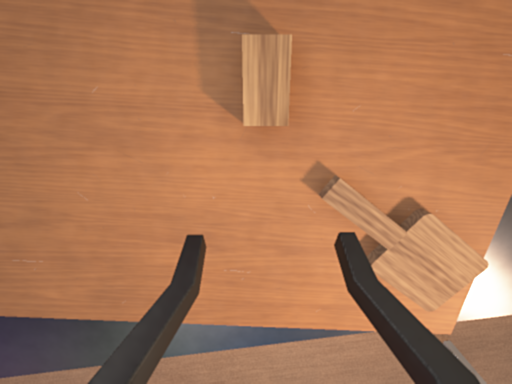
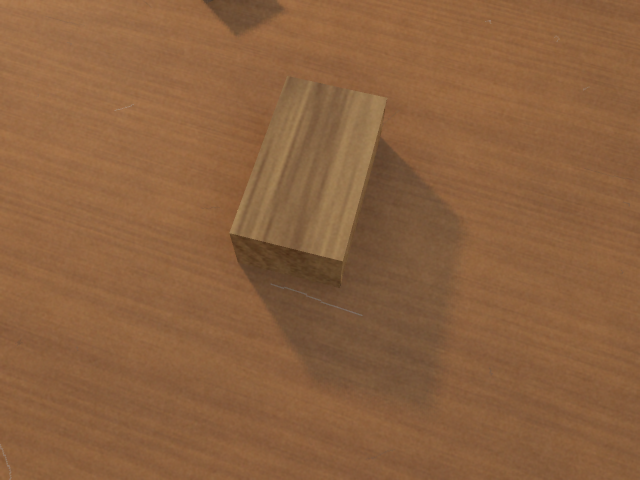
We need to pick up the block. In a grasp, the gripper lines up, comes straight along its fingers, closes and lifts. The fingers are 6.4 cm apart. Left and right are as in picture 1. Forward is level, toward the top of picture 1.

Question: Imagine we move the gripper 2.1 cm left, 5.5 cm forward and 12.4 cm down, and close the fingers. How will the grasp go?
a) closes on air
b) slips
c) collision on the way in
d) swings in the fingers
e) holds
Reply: c
